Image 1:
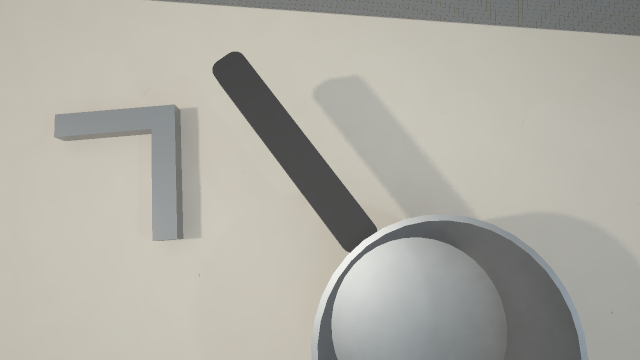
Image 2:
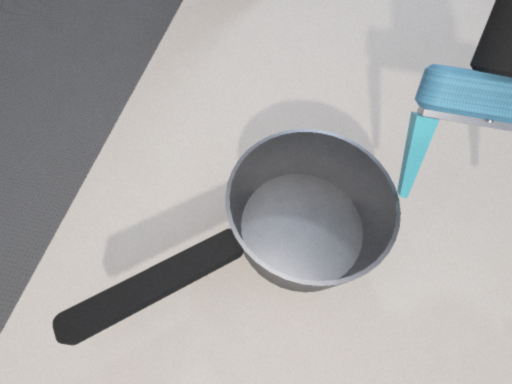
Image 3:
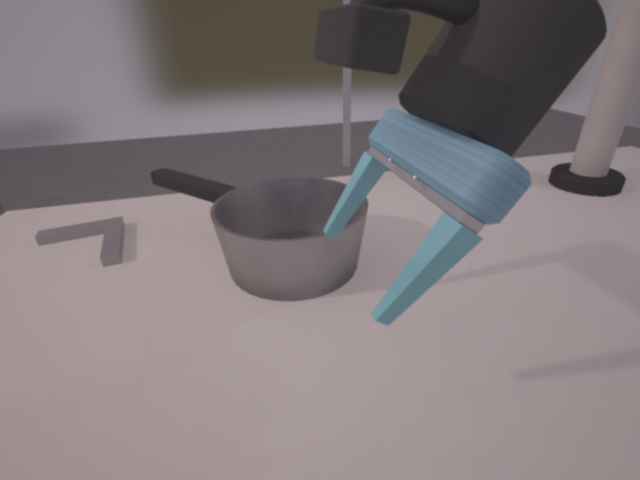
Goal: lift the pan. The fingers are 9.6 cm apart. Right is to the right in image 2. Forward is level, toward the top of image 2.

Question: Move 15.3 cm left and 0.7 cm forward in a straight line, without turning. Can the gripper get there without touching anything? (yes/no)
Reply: no
